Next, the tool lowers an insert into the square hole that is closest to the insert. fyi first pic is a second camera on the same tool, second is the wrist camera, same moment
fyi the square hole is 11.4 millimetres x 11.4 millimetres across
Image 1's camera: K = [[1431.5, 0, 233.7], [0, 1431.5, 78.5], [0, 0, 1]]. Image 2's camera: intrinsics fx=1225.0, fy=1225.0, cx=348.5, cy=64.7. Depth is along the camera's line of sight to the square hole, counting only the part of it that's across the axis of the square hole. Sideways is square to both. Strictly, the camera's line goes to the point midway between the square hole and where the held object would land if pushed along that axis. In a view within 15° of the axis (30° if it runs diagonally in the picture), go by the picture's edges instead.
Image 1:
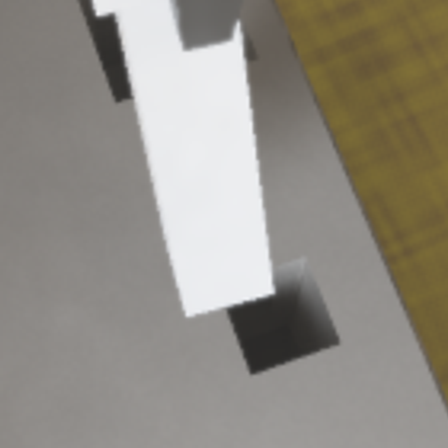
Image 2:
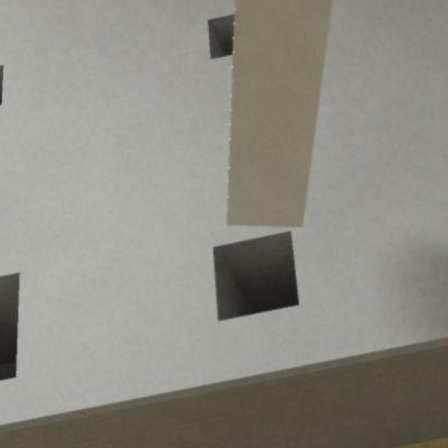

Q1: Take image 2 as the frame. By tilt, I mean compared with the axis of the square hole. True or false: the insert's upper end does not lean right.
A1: false
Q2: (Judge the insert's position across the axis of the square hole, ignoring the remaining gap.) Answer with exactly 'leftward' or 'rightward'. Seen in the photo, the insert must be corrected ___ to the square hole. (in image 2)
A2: leftward
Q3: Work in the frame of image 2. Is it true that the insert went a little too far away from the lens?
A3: Yes
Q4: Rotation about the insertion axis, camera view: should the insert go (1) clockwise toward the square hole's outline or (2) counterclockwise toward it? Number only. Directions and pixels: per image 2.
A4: 2
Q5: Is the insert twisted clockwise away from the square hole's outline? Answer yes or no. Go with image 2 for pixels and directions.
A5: Yes
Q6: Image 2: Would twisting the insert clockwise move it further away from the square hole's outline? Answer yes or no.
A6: Yes
